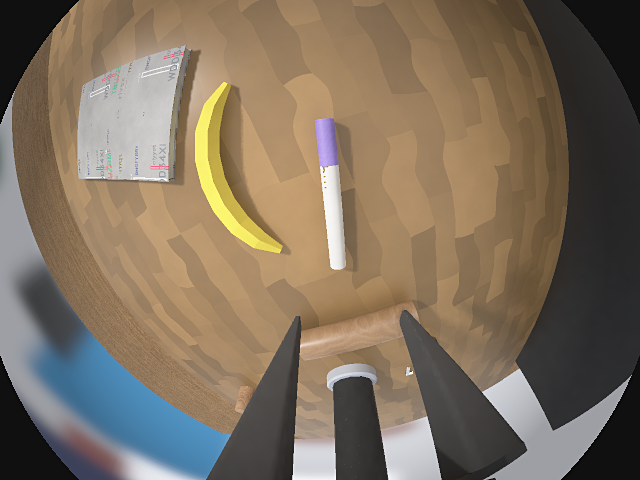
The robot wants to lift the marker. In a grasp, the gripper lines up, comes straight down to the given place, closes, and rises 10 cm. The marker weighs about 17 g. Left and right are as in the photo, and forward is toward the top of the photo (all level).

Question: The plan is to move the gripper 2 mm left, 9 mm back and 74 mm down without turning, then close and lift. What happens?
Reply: The fingers miss it, and close on air.
